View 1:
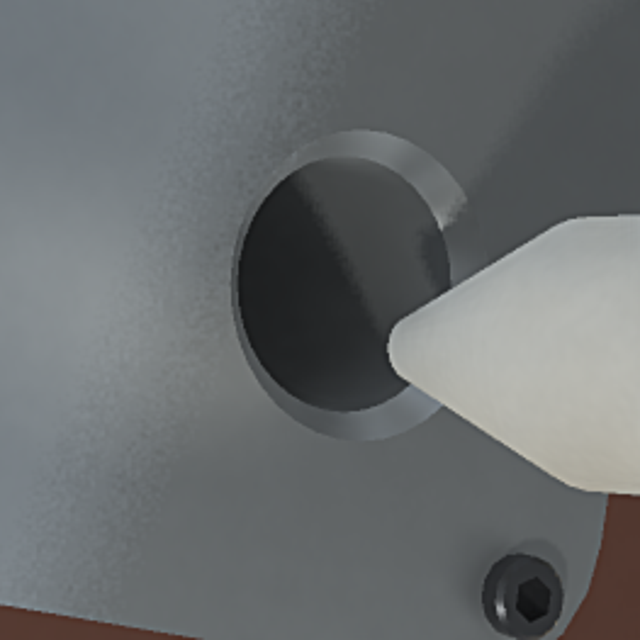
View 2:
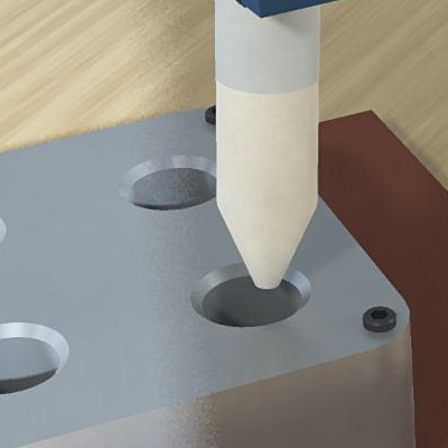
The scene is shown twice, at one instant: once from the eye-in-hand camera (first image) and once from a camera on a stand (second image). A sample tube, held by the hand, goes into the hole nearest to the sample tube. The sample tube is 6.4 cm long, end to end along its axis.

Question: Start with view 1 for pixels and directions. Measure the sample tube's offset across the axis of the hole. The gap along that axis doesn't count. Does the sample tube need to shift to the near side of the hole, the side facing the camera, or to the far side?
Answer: near
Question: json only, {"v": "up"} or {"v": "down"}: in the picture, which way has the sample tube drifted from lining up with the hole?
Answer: {"v": "down"}
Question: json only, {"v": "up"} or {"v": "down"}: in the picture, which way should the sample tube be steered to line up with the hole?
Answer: {"v": "up"}
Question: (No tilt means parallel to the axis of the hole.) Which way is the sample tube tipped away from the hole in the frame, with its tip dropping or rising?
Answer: dropping
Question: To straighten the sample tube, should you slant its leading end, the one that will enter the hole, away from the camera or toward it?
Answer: away
